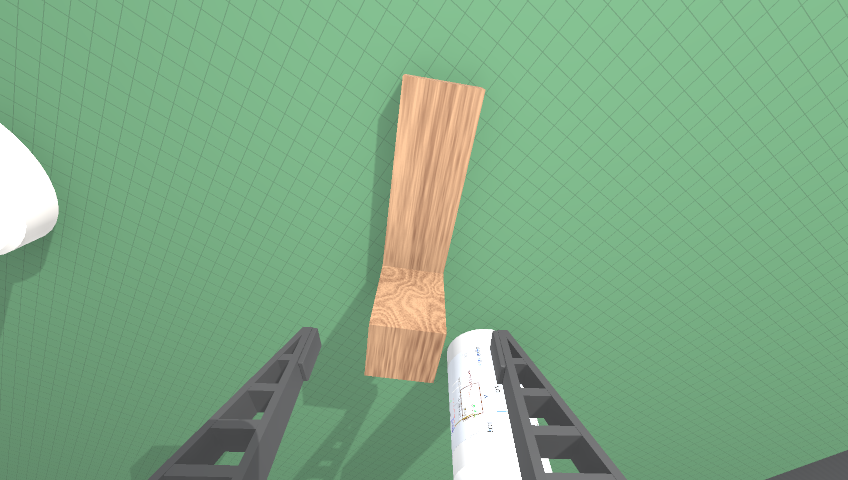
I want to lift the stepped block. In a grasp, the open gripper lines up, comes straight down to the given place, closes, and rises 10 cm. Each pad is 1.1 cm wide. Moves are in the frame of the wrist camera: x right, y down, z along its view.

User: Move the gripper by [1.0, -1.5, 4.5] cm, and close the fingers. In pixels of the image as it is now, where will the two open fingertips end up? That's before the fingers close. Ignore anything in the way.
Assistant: [362, 287] and [491, 289]

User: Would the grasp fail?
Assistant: No.

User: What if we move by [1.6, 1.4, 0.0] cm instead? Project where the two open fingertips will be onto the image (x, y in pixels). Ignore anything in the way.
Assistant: [355, 367] and [527, 370]

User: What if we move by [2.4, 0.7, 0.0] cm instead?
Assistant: [373, 352] and [545, 355]

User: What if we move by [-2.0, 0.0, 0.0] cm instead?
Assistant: [274, 336] and [445, 339]
